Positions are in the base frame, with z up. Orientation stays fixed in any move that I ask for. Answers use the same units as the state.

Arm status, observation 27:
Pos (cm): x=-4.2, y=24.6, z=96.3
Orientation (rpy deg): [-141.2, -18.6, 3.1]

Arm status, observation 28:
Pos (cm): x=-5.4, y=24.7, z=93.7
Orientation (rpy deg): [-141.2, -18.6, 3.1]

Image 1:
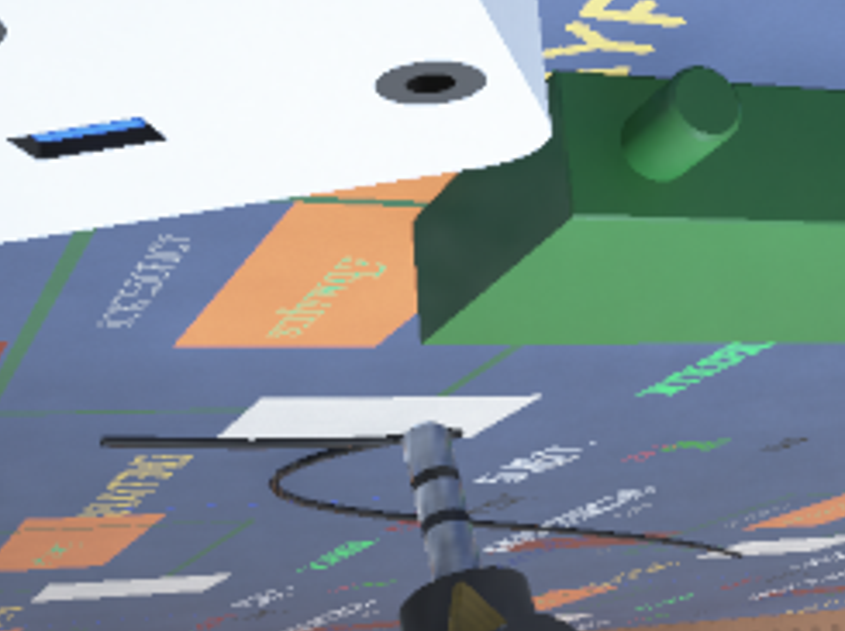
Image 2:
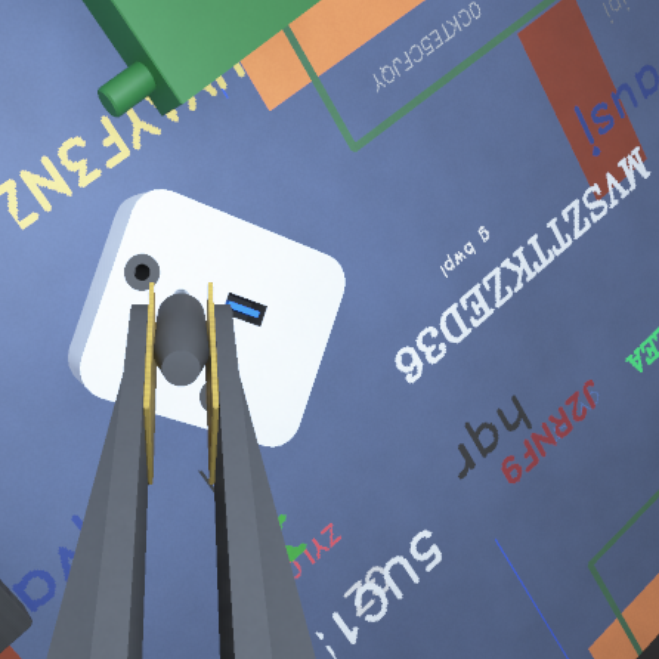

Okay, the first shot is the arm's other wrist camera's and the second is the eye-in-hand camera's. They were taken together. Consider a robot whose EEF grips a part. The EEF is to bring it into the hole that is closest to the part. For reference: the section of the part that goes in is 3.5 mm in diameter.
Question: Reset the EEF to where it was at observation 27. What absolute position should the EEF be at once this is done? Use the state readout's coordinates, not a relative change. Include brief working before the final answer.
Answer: Now at x=-5.4, y=24.7, z=93.7
Move by x=1.2, y=-0.1, z=2.6
x: -5.4 + 1.2 = -4.2
y: 24.7 - 0.1 = 24.6
z: 93.7 + 2.6 = 96.3
Final answer: x=-4.2, y=24.6, z=96.3
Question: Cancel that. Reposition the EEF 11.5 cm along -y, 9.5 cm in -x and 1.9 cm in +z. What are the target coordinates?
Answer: x=-14.9, y=13.2, z=95.6
